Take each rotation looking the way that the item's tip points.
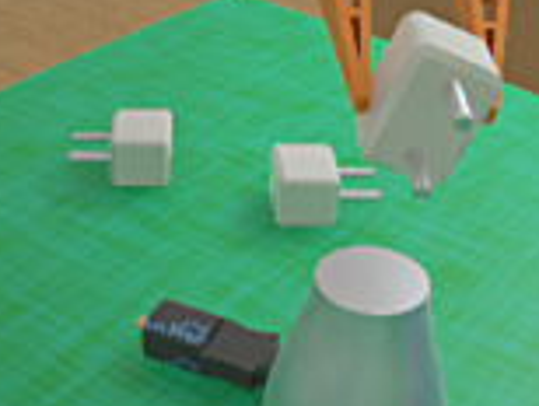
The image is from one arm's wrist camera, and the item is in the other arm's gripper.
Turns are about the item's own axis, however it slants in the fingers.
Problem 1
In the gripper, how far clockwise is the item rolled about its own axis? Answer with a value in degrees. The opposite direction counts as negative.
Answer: -19
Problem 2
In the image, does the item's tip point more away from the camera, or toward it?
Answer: toward
